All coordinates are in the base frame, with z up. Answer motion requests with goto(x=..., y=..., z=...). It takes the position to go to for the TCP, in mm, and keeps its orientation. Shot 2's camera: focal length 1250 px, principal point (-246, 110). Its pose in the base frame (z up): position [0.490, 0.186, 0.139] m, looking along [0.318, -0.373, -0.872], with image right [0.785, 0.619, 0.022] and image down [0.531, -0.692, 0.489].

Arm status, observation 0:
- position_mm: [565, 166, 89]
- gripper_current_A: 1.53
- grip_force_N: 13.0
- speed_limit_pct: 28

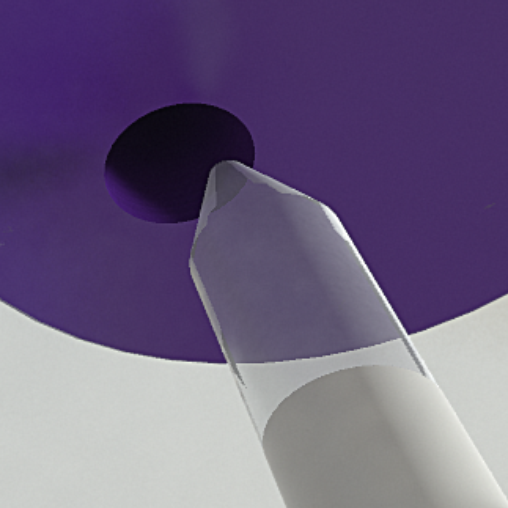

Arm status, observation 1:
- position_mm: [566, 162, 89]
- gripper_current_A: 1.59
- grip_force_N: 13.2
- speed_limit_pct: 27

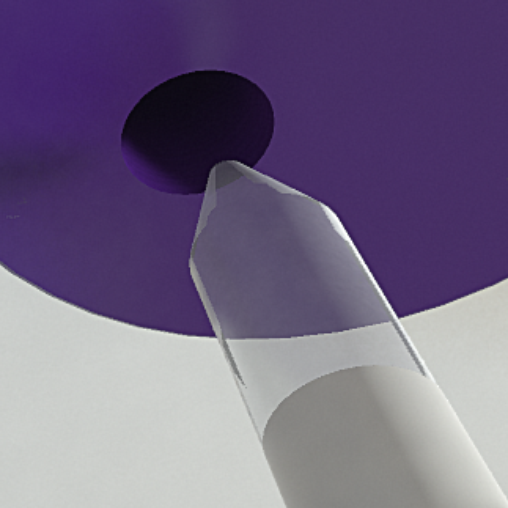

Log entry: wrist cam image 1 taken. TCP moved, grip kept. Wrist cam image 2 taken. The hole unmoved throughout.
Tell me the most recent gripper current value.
1.59 A
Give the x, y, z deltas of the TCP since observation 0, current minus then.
[1, -4, 0]
